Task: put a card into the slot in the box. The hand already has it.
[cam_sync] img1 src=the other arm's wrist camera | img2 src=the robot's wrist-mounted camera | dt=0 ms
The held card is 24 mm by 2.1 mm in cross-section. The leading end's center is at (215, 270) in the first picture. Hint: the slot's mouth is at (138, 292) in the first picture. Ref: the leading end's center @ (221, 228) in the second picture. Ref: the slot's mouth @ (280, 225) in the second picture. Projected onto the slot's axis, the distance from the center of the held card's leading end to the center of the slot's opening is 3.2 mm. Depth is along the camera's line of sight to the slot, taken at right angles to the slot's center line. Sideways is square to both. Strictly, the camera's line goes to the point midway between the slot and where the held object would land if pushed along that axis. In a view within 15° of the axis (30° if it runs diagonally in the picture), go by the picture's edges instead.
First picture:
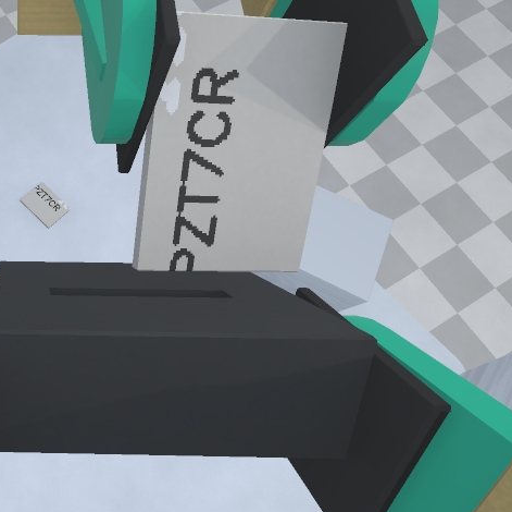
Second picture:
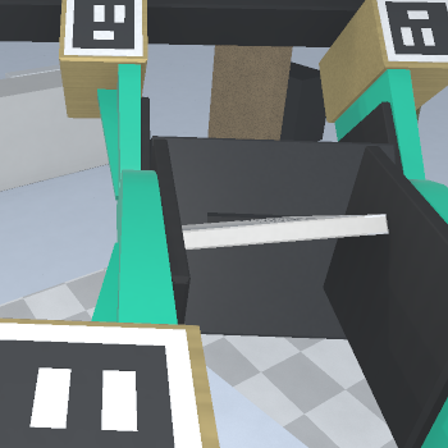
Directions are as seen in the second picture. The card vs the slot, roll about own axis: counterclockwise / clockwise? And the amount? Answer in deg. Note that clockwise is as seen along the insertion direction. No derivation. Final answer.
counterclockwise, 7°
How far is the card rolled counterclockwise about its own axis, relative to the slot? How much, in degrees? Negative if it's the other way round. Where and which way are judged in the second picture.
+7
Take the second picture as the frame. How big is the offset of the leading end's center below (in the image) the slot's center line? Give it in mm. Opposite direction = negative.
+0.6
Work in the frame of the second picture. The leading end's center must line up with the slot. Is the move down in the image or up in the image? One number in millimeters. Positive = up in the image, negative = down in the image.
+0.6
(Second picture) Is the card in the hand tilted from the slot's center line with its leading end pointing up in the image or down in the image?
up
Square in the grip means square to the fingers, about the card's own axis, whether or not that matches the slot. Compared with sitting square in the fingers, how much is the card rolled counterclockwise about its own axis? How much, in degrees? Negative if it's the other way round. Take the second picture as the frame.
+7
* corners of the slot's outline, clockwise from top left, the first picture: (48, 287), (222, 290), (233, 298), (50, 295)
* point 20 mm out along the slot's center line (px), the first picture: (153, 146)
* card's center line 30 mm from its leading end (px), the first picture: (251, 36)
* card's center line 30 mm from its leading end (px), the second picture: (273, 232)
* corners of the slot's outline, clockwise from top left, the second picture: (207, 212), (353, 217), (353, 238), (207, 233)
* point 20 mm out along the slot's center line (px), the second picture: (326, 221)
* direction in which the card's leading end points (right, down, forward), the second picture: [0.03, 0.12, 0.99]
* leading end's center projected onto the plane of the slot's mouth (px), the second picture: (217, 228)
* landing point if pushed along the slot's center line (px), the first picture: (212, 291)
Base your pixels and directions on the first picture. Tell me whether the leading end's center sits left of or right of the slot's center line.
right
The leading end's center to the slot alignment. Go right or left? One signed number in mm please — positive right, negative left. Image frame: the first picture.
-9.9
